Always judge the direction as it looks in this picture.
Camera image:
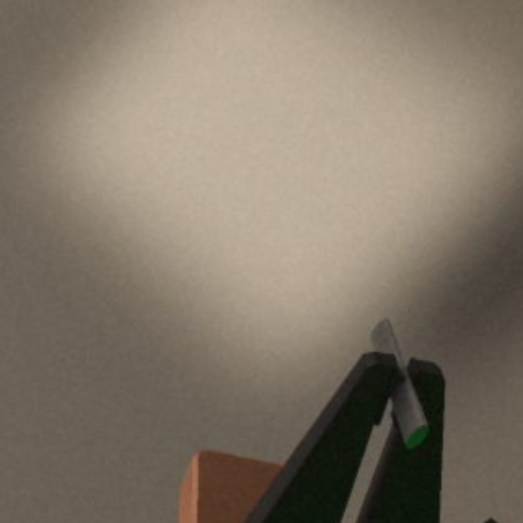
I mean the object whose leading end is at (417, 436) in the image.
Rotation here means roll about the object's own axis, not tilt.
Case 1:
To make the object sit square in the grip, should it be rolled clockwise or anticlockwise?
Anticlockwise
